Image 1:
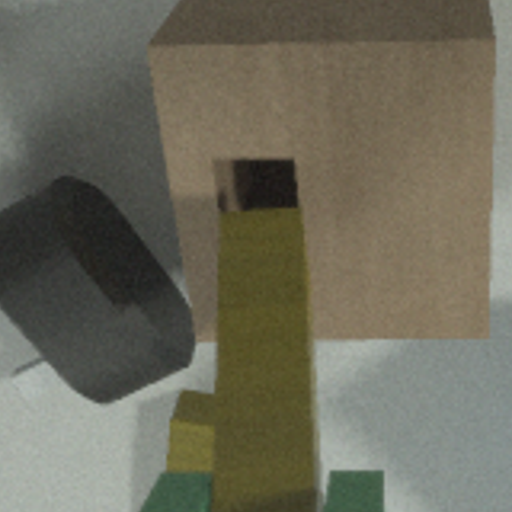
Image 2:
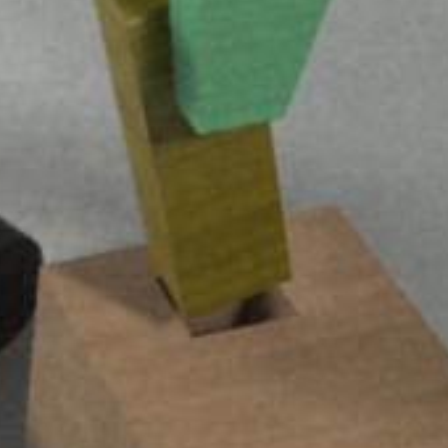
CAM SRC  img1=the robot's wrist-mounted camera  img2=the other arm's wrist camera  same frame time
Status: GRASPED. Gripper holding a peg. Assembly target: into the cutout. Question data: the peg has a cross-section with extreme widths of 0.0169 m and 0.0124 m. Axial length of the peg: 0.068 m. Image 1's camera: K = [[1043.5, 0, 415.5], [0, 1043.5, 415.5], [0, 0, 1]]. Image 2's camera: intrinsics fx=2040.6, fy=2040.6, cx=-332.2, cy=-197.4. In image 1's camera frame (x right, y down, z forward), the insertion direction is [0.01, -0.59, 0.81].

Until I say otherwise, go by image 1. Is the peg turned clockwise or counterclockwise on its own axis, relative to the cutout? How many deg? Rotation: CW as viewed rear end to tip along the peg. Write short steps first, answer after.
Across its tip, its midline runs from (231, 251) to (303, 246)
Matched to the cutout, that would run from (231, 251) to (303, 246)
So it's rolled about 0°
Final answer: 0°

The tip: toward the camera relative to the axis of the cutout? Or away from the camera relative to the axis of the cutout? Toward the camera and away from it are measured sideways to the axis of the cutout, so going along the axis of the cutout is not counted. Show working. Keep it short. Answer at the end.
Image 1: tip at (267, 248), cutout at (259, 210)
Image 2: tip at (220, 270), cutout at (226, 296)
Let g be the gap along the axis, d the offset away from image 1's camera, and s the offset to the right in image 1
s ≈ 2.9 mm
In image 1 it looks 5.2 mm out along the axis: 0.44 g + 0.9 d - 0.02 s = 5.2
In image 2 it looks 3.5 mm out along the axis: 0.72 g - 0.14 d - 0.68 s = 3.5
Solving: g = 8.0 mm, d = 1.9 mm
Final answer: away

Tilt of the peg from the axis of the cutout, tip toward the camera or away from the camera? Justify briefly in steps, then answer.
Tip at (267, 248)
30 mm back along its center line: (269, 396)
If it were straight, that would be at (239, 351)
The difference has a component of 40.4 px away from the camera
At about 6.04 px/mm, that's 40.4 / 6.04 = 6.7 mm
Its rear end leans asin(6.7 / 30) = 13° that way, so its tip points toward the camera
Final answer: toward

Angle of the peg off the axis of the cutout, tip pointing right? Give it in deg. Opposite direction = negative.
-11

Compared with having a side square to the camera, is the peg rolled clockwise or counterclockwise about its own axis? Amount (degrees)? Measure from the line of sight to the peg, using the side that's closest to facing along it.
counterclockwise, 6°

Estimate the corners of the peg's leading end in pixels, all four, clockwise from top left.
(224, 212), (298, 207), (307, 282), (238, 287)

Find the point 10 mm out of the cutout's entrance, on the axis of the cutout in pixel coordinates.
(250, 238)

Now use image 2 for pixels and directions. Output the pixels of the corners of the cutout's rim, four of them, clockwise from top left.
(154, 277), (258, 256), (299, 315), (192, 338)

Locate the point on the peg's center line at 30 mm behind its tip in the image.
(198, 148)

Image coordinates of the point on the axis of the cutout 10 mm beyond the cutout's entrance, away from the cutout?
(233, 248)

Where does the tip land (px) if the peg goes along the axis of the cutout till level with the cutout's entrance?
(215, 309)

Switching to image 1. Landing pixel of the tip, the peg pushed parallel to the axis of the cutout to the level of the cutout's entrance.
(273, 226)

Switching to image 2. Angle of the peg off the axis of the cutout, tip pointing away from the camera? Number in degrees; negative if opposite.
14
